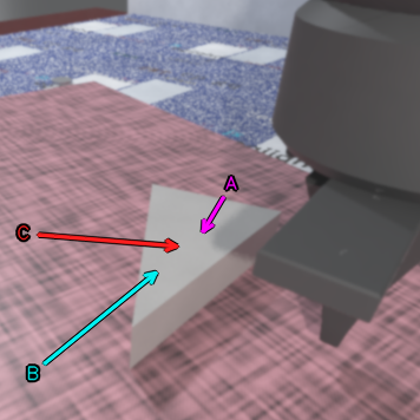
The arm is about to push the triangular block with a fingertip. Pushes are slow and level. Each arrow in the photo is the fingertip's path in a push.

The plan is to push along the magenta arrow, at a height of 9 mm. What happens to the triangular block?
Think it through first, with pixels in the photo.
The push goes from (223, 197) to (203, 230).
In the photo, it goes mostly down.
The center of mass is at (190, 249).
The push's line passes through the center of mass.
Pushing down, through the center of mass, slides it with almost no turn.
Answer: It slides along with almost no turn.
